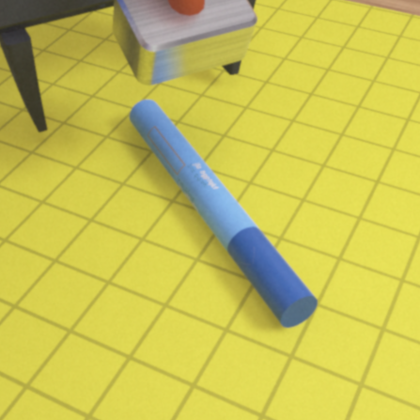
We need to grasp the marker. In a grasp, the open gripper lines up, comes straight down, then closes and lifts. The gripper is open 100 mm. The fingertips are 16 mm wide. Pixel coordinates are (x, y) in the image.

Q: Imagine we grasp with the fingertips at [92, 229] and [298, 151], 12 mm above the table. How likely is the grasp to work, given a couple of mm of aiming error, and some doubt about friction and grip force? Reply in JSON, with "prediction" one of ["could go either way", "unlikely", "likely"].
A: {"prediction": "could go either way"}
